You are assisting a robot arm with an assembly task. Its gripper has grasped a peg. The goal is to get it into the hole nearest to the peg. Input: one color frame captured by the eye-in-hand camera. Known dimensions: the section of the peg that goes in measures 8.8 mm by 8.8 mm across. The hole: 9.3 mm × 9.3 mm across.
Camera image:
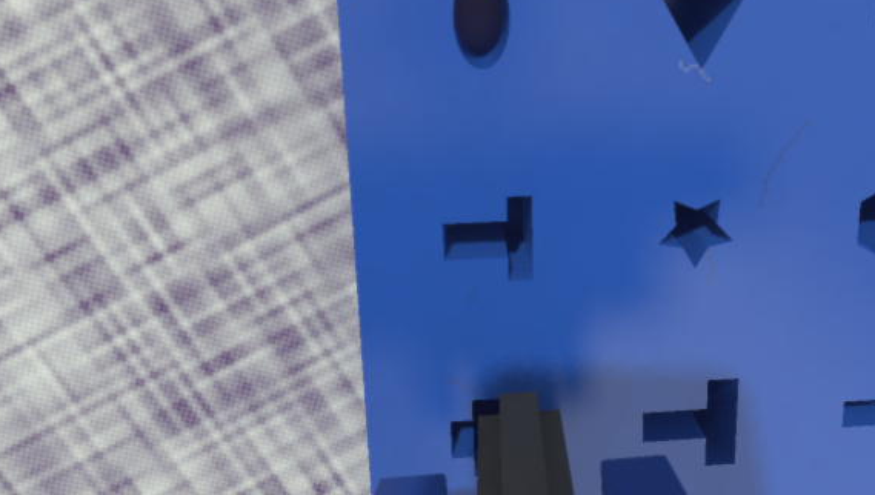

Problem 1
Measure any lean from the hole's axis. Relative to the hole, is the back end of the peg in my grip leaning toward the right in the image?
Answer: No
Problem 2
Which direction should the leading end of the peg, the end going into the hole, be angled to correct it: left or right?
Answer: left
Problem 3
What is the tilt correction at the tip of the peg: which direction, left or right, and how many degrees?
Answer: Left, 2°
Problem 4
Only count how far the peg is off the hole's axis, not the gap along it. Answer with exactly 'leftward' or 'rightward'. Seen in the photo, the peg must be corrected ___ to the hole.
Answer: leftward
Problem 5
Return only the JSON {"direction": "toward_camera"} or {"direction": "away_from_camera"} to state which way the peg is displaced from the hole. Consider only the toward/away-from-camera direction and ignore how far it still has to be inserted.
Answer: {"direction": "toward_camera"}
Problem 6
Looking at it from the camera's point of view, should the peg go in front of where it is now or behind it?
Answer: behind
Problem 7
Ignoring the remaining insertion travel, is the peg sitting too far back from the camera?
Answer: No.
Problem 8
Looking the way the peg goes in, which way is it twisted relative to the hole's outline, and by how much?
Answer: Counterclockwise, 3°
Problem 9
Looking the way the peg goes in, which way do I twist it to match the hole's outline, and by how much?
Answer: Clockwise, 3°
